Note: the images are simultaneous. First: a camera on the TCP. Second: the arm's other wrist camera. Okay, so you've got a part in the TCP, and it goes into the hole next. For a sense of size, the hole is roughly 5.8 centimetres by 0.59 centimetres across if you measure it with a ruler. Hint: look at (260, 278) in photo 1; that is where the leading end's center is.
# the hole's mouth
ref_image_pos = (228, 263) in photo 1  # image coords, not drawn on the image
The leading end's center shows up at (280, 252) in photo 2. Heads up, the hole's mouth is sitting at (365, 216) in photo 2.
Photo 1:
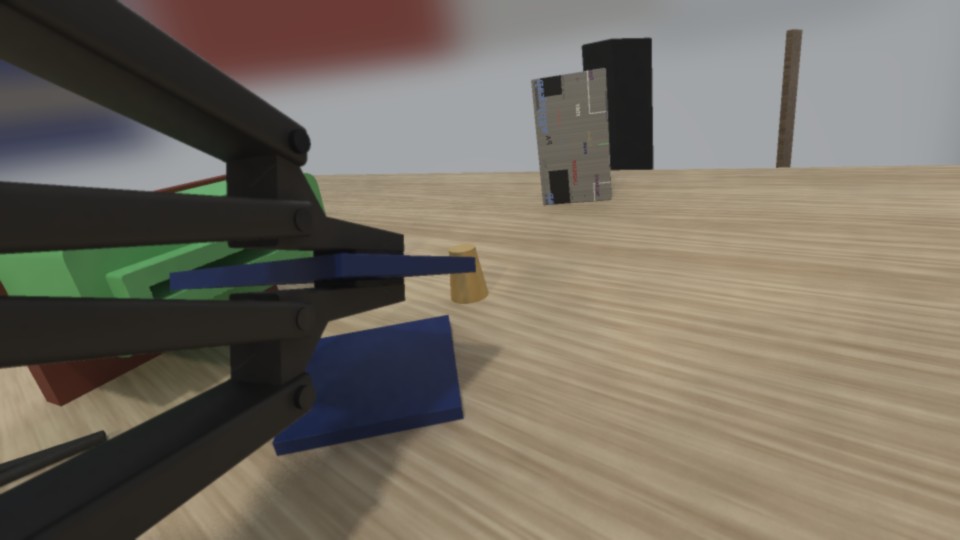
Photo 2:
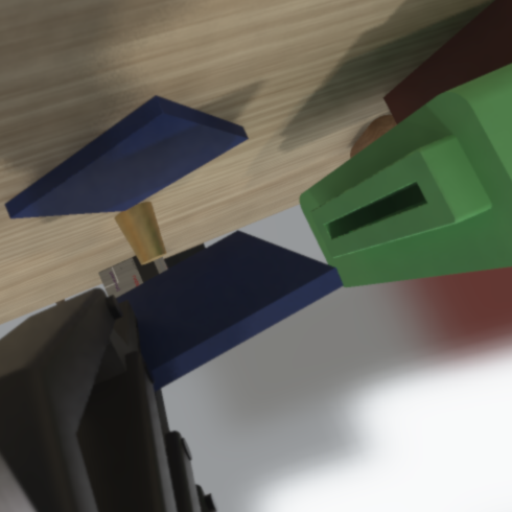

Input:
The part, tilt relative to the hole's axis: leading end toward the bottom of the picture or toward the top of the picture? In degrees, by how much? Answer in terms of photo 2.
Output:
up, 6°

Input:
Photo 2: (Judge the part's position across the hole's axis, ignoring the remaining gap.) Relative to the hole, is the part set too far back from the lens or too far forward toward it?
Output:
Too far forward toward the lens, 11.3 mm.

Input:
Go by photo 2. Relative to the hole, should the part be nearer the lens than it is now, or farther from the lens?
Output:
Farther

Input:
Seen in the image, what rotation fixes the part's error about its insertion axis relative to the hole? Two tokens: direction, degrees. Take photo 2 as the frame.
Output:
anticlockwise 21

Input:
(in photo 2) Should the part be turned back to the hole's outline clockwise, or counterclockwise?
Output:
counterclockwise

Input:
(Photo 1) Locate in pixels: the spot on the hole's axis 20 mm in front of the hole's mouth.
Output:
(264, 265)

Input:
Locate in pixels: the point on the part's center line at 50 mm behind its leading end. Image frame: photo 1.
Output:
(374, 268)

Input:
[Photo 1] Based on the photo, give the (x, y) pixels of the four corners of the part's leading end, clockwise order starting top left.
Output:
(168, 272), (326, 270), (327, 282), (169, 290)

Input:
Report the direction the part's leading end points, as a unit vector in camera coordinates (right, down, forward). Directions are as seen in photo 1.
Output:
[-0.87, 0.06, 0.49]

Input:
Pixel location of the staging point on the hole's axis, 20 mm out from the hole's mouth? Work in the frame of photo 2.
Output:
(305, 241)

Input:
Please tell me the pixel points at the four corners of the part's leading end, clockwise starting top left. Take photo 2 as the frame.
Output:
(238, 229), (336, 267), (344, 285), (244, 242)

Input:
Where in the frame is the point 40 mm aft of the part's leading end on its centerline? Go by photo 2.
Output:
(157, 321)

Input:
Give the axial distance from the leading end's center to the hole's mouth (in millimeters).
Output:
31.9 mm

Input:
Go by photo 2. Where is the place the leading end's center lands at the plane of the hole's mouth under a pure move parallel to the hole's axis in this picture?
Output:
(384, 207)

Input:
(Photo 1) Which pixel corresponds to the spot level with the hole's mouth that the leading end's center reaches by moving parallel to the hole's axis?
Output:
(201, 275)
